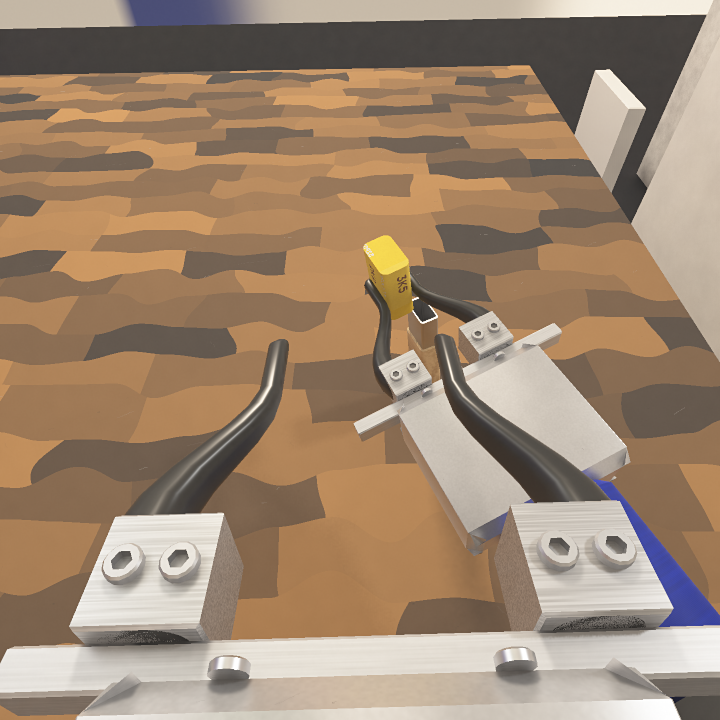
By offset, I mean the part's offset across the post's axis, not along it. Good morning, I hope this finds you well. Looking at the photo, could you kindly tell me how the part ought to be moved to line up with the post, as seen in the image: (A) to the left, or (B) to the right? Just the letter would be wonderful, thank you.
B
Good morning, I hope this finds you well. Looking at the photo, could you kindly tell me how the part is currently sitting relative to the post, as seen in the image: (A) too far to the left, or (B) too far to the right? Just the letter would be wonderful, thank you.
A
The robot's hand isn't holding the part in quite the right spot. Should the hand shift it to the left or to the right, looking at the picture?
It should shift it to the right.
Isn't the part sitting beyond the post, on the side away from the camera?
No
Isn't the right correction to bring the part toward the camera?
No
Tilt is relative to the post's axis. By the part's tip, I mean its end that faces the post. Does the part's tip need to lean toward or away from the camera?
It needs to lean toward the camera.
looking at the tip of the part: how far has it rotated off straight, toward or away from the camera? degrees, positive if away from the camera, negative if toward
+5.5°
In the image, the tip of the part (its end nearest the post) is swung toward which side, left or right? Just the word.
right
